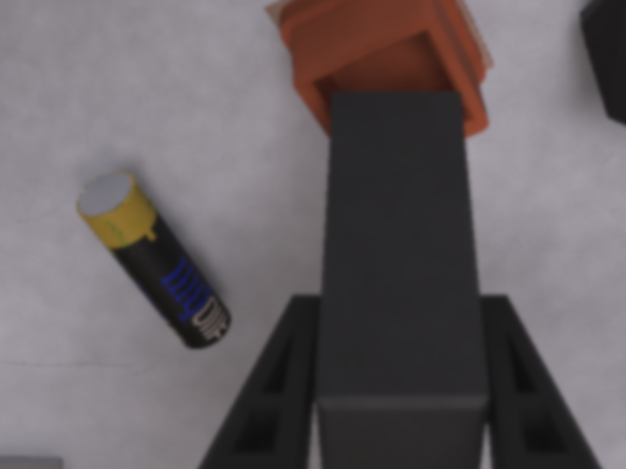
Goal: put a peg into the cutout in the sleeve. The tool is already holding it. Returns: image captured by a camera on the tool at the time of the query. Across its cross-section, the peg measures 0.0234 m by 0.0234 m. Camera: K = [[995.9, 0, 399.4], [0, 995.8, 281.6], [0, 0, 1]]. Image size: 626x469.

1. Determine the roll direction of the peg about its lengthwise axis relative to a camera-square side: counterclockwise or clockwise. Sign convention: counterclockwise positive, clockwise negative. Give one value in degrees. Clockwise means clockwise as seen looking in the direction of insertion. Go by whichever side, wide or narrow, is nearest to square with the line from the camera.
-1
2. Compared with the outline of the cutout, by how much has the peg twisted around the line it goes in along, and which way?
Clockwise, 25°.
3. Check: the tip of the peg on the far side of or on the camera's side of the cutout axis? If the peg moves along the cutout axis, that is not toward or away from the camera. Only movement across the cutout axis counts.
far side
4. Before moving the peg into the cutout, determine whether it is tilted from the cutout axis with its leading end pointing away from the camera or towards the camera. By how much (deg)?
3° away
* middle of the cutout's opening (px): (394, 104)
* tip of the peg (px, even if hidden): (396, 139)
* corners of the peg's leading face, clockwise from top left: (339, 93), (453, 93), (448, 181), (342, 181)
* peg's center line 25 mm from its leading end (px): (397, 229)
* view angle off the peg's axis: 38°
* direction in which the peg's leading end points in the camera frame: [-0.01, -0.72, 0.69]
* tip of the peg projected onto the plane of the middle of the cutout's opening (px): (391, 111)
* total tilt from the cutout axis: 5°
